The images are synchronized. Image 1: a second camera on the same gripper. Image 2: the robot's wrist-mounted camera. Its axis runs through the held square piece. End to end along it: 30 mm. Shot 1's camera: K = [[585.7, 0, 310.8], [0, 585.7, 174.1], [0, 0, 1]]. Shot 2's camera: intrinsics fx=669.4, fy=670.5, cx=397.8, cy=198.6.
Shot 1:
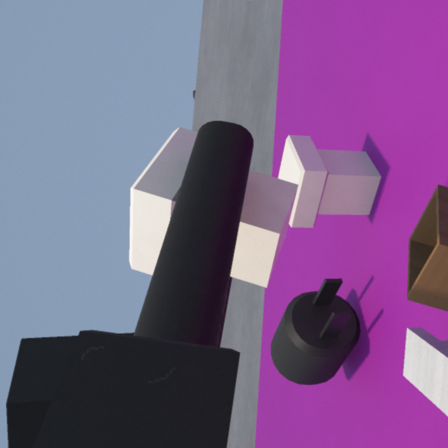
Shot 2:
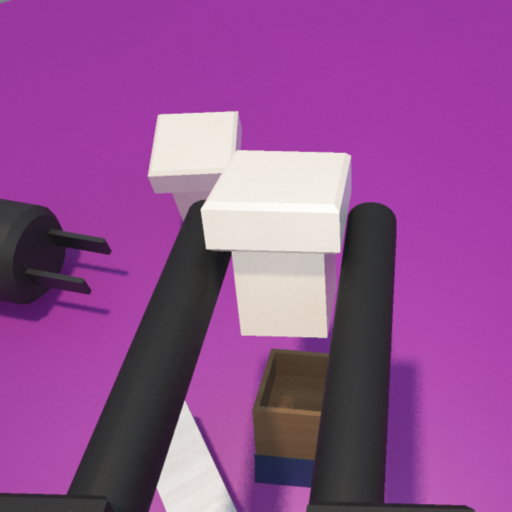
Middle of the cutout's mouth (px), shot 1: (422, 241)
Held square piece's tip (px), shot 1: (282, 235)
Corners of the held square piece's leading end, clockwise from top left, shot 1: (298, 184), (285, 236), (266, 287), (279, 233)
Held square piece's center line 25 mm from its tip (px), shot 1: (173, 201)
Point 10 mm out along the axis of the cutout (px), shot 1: (381, 229)
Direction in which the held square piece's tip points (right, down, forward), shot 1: [0.96, 0.29, -0.04]
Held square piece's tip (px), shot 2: (291, 309)
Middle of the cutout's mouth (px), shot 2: (302, 381)
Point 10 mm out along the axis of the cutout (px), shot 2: (302, 350)
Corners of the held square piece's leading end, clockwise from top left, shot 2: (259, 285), (336, 287), (327, 337), (241, 335)
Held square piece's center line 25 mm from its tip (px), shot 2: (283, 199)
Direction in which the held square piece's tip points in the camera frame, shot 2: [-0.02, 0.88, 0.47]
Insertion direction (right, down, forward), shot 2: [-0.06, 0.85, 0.53]
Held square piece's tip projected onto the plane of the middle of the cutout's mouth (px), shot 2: (294, 416)
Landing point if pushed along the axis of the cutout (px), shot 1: (422, 275)
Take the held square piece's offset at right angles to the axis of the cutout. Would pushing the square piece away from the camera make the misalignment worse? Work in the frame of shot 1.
No
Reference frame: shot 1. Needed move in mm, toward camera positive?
-7 mm
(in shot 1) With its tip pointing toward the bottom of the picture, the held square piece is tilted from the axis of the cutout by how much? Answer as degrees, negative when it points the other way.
1
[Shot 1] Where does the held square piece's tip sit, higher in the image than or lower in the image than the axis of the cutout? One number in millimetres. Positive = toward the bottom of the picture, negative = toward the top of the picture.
7
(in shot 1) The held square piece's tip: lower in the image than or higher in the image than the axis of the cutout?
Lower
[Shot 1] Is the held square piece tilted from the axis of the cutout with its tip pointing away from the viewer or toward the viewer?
Toward
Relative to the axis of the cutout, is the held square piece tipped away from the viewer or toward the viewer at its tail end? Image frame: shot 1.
Away
